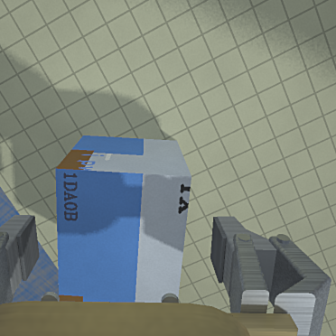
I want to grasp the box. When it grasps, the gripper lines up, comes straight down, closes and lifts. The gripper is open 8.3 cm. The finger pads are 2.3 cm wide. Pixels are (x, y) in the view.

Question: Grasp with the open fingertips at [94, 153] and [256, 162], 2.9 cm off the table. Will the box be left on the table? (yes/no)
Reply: yes
